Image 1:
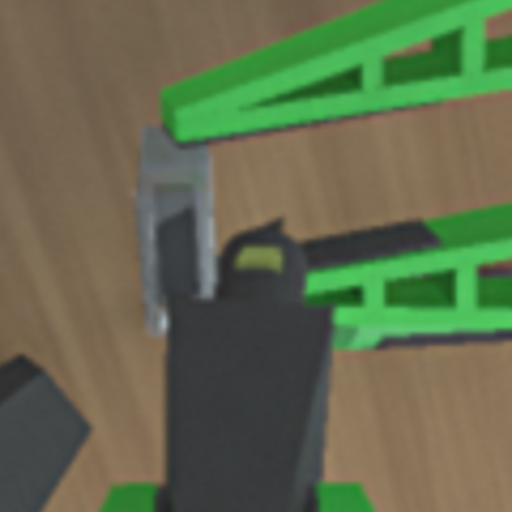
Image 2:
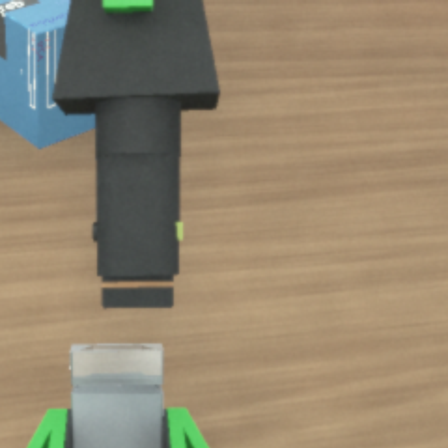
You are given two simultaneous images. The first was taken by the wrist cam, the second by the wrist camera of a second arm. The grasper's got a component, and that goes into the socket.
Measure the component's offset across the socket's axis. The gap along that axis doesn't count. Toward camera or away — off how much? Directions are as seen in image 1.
5.0 mm toward the camera.
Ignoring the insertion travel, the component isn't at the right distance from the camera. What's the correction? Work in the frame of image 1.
Move it farther from the camera.
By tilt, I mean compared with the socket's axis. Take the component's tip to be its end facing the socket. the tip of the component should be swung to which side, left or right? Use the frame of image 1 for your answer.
left
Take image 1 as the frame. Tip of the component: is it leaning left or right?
Right.
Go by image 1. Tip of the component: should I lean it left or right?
Left.
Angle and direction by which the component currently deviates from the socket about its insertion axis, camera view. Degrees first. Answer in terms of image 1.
5° clockwise
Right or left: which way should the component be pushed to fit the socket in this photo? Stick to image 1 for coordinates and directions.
It should be pushed to the left.
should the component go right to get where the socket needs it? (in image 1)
no
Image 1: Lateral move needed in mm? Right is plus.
-10.8 mm
